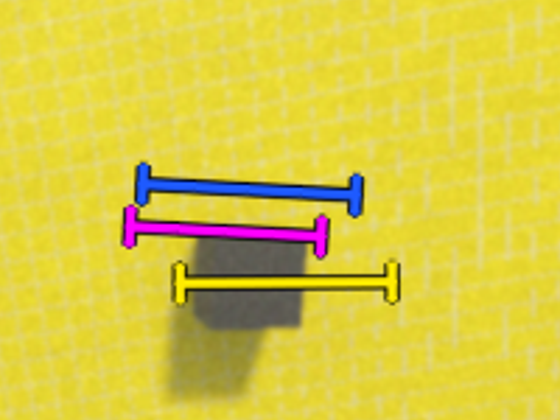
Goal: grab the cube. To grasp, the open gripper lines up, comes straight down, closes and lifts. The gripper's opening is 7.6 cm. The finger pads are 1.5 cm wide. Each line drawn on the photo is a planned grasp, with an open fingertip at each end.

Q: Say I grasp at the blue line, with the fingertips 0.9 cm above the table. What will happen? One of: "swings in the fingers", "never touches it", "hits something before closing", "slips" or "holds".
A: never touches it
